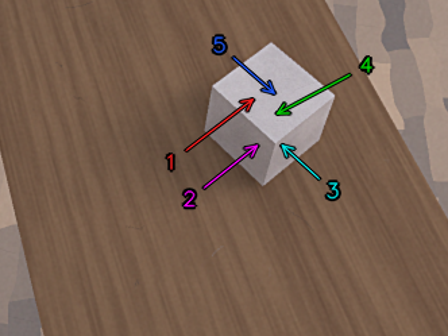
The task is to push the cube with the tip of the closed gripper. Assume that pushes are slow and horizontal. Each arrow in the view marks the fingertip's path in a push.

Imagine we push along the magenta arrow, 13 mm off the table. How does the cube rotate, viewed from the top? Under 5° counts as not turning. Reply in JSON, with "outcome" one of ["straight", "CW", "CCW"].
{"outcome": "CCW"}
